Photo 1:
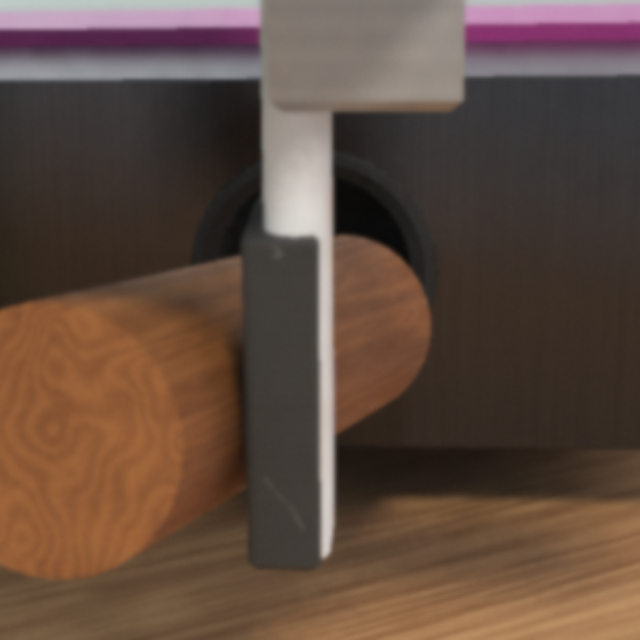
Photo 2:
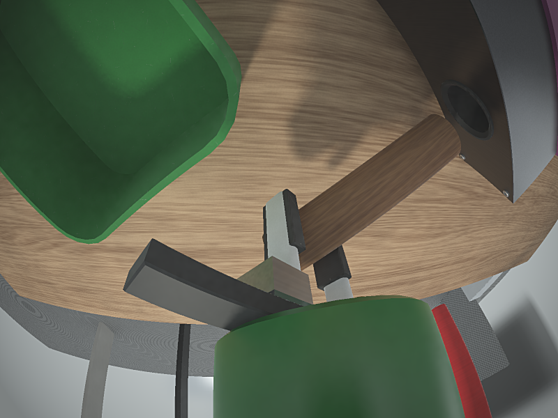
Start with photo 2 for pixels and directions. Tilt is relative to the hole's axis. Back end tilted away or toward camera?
toward

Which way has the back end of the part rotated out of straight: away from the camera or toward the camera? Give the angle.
Toward the camera, 14°

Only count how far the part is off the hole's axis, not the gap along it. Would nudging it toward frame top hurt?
No

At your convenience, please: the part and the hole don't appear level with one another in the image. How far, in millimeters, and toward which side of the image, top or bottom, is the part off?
Toward the bottom, 1 mm

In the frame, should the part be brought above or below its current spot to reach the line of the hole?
Above

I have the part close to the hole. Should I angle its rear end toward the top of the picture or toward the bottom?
Bottom

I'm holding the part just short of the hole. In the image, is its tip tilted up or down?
Down

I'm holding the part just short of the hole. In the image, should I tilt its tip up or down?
Up

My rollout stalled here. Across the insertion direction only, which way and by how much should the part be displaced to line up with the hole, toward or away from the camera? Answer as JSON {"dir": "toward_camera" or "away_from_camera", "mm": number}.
{"dir": "toward_camera", "mm": 6}
